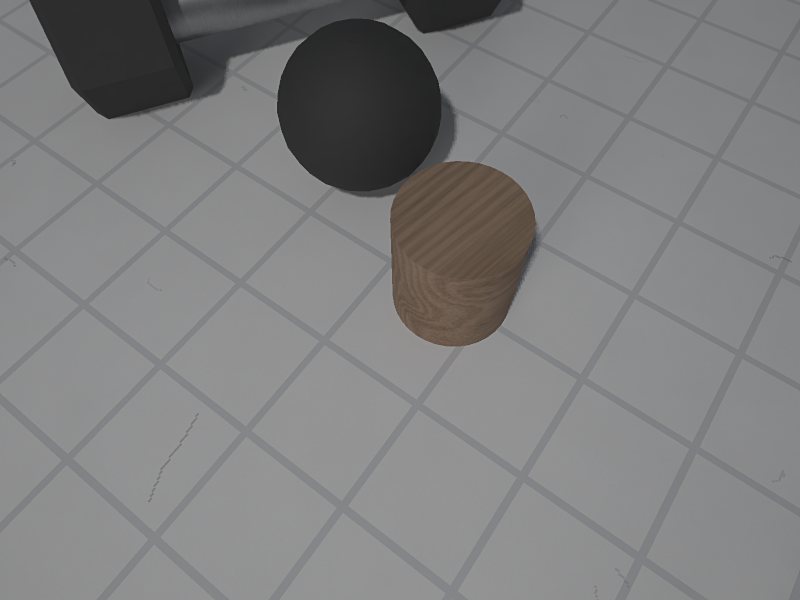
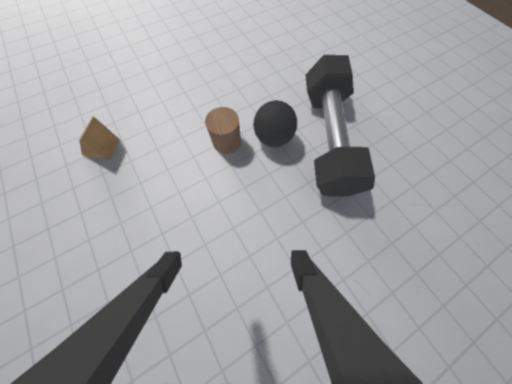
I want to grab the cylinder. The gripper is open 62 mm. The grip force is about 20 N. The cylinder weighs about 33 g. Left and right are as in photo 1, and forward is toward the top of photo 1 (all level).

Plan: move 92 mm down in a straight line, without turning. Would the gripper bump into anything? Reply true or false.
false
